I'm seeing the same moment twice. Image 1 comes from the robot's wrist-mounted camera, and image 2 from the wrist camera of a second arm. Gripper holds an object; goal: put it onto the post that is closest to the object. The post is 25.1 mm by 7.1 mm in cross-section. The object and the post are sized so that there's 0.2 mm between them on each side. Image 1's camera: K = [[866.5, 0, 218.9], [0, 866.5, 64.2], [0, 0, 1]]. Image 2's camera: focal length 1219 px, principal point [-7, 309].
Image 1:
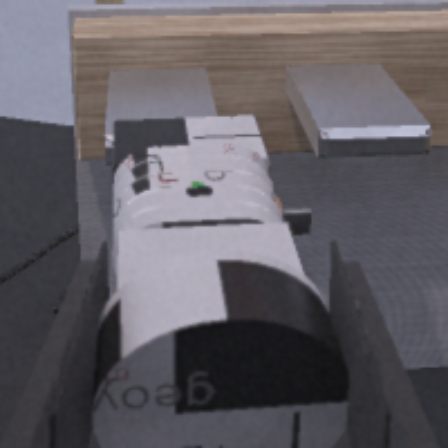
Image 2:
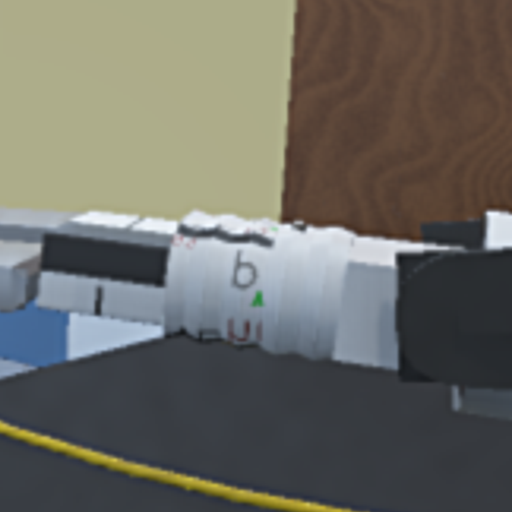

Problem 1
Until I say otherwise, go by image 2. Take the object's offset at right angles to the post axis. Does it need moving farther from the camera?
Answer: No.

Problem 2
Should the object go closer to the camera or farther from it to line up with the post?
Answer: Closer

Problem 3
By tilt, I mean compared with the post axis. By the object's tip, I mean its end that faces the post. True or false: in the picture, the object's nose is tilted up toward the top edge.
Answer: True

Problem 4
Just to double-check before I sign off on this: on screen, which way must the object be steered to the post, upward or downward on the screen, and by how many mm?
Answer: Downward, 4 mm

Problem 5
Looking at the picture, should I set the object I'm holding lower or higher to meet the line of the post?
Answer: lower

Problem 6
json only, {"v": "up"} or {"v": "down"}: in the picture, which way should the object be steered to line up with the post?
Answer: {"v": "down"}
